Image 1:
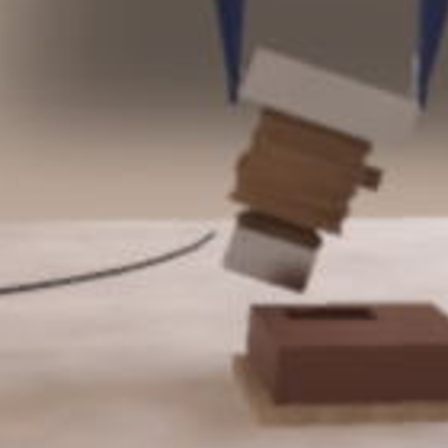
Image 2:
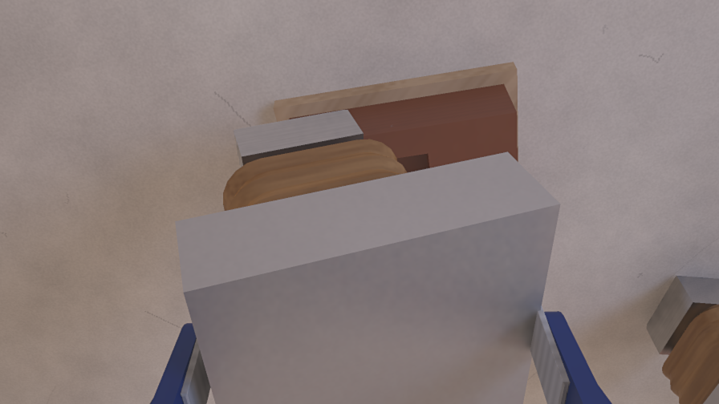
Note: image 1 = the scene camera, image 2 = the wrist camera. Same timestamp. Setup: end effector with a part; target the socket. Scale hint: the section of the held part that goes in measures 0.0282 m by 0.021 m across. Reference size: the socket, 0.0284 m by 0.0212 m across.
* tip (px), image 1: [262, 277]
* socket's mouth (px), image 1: [329, 313]
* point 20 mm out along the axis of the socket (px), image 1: [334, 250]
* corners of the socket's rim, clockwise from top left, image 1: [280, 308], [367, 307], [380, 319], [290, 320]
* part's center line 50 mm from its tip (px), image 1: [315, 131]
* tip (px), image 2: [294, 154]
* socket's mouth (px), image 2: [381, 192]
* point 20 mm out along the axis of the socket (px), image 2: [385, 238]
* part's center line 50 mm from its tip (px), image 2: [352, 281]
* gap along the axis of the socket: 8.0 mm
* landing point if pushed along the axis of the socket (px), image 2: [296, 138]
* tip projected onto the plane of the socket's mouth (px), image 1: [260, 302]

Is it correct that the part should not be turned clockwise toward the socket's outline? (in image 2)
Yes

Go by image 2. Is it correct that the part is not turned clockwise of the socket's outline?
No

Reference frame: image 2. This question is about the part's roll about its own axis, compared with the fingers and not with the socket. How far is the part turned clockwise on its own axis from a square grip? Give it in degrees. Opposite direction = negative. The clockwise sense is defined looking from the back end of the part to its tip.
-0.3

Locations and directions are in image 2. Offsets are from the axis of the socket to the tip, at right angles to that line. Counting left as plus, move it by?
-23.2 mm

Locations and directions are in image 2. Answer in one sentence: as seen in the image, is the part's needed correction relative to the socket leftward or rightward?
Its needed correction is rightward.

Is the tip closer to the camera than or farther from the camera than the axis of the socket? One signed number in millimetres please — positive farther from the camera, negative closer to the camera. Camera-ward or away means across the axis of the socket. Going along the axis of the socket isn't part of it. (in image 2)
-17.5

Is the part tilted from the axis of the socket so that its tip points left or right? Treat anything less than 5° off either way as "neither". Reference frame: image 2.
left

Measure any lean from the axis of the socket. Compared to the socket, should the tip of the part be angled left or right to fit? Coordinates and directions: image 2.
Right.

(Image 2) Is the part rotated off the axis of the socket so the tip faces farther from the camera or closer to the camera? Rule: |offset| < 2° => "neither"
farther

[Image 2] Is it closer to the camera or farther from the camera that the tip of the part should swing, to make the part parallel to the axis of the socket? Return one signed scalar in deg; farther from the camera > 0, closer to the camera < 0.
-2.8
